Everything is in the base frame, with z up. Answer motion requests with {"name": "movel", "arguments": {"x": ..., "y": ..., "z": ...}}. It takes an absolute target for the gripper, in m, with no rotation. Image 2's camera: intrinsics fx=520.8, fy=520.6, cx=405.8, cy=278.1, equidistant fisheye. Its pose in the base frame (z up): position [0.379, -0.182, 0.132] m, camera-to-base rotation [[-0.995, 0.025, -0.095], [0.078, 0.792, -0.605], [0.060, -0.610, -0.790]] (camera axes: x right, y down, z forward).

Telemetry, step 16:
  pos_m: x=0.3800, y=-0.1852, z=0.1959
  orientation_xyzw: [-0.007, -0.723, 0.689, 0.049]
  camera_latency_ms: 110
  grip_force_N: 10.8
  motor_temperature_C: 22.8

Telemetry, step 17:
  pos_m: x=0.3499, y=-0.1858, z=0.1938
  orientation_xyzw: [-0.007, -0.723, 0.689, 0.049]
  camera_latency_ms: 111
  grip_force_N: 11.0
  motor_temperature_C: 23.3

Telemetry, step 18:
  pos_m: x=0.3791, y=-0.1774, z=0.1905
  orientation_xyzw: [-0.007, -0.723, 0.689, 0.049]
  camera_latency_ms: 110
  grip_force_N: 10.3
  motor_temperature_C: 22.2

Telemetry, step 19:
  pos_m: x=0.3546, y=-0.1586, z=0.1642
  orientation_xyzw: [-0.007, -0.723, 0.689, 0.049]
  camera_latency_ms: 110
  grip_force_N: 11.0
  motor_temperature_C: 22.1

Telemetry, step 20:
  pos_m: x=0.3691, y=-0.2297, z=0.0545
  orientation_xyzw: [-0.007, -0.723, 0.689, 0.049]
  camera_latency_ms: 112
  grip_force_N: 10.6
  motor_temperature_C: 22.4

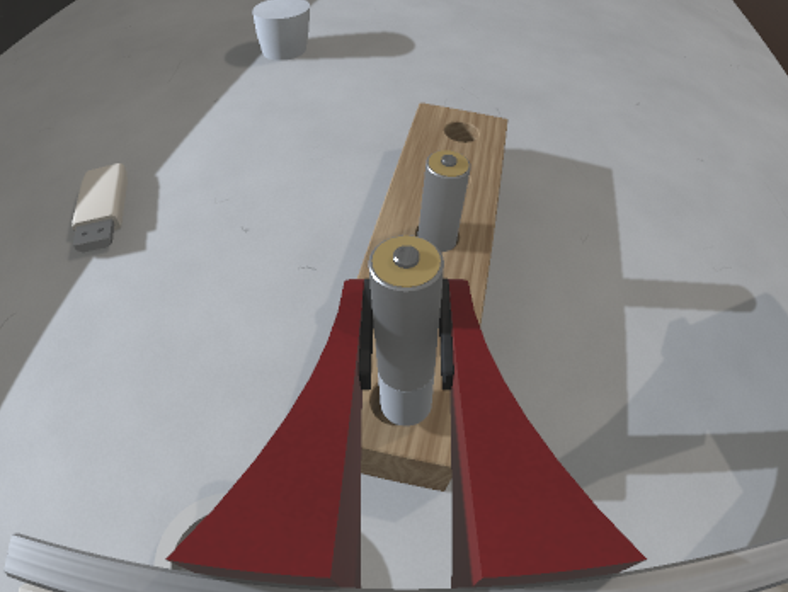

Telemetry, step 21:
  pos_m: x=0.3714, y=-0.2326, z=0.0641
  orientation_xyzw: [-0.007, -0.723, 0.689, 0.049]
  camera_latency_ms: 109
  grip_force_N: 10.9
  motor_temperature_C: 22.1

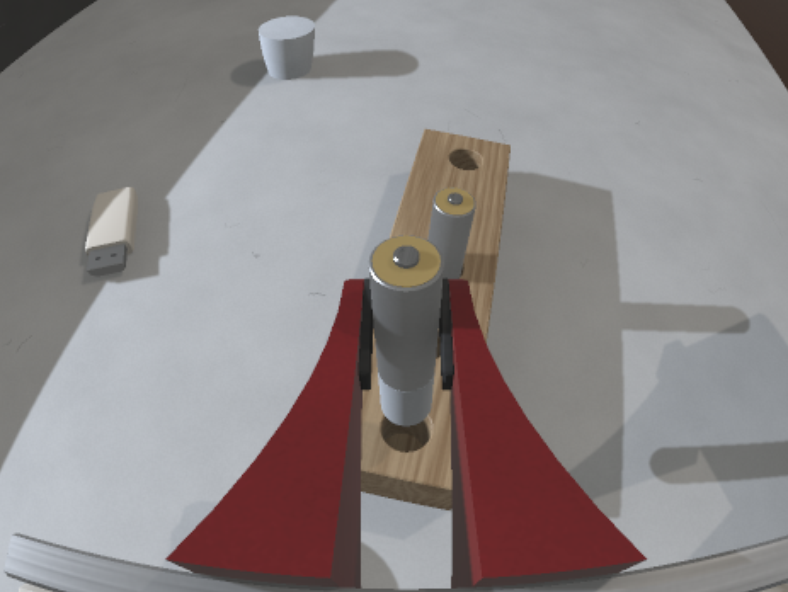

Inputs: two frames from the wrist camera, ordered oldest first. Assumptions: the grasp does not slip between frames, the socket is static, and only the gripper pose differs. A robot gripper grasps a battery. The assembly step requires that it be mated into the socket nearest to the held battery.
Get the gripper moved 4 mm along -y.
{"name": "movel", "arguments": {"x": 0.3714, "y": -0.2366, "z": 0.0641}}
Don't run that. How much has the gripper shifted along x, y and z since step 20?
x=0.0023, y=-0.0029, z=0.0096
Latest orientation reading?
[-0.007, -0.723, 0.689, 0.049]
